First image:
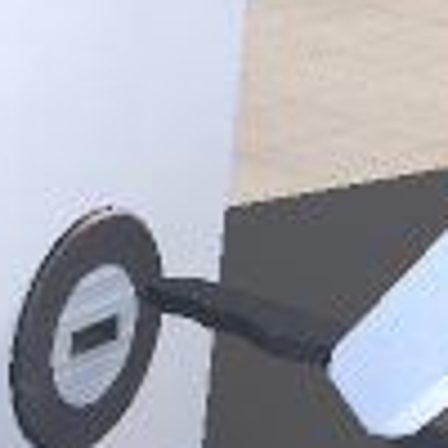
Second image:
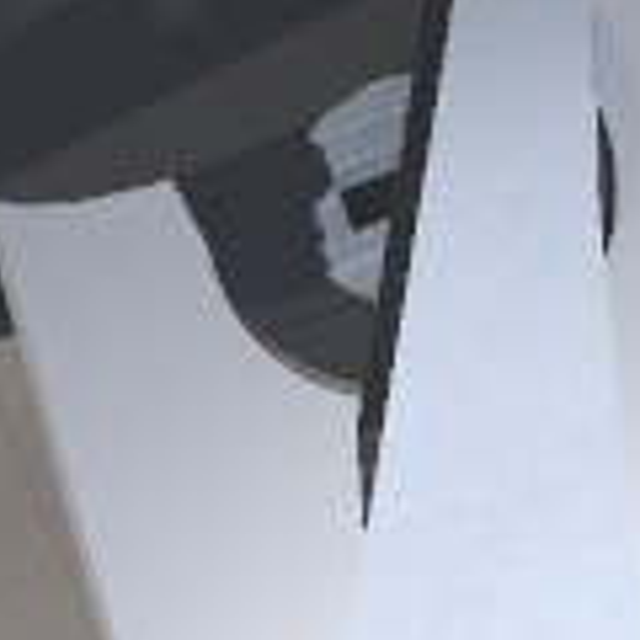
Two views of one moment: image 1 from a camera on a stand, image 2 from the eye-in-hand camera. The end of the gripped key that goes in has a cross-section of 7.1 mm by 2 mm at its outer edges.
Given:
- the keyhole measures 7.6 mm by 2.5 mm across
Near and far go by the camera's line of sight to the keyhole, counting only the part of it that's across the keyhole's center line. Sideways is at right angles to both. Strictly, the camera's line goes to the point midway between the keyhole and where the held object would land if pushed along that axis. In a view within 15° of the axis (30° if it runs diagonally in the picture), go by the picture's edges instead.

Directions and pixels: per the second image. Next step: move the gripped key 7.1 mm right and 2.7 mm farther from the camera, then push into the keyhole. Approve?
Not yet. Turn the gripped key 2.5° clockwise, as seen from its tail end. Then make that move, and slide it straight in.
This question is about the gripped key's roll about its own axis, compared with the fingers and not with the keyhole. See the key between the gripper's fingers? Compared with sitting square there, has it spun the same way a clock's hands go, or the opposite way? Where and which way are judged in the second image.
It has spun the opposite way to a clock's hands, by 24.3°.
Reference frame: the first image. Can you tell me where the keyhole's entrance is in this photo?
[94, 335]
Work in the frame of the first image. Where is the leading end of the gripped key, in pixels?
[151, 289]
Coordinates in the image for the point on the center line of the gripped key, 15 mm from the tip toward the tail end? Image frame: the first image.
[287, 333]
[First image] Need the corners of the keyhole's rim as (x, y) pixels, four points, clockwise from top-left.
[71, 332], [119, 312], [117, 338], [69, 359]
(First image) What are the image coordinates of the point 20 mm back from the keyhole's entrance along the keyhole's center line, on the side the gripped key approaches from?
[278, 391]
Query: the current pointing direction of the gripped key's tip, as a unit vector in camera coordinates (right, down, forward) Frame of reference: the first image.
[-0.78, -0.37, 0.51]
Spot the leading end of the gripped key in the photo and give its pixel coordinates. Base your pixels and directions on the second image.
[302, 276]
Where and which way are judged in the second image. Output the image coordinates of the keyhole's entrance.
[409, 187]
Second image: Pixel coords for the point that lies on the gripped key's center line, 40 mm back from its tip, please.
[180, 8]
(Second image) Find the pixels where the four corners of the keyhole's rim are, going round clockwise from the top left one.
[337, 191], [466, 142], [481, 183], [351, 232]
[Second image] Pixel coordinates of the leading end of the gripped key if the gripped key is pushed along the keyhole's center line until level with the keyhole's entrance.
[305, 282]
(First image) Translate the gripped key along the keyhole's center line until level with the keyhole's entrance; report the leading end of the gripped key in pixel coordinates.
[141, 286]
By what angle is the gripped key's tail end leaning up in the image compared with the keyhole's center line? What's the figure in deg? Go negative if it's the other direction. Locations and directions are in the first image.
-1.3
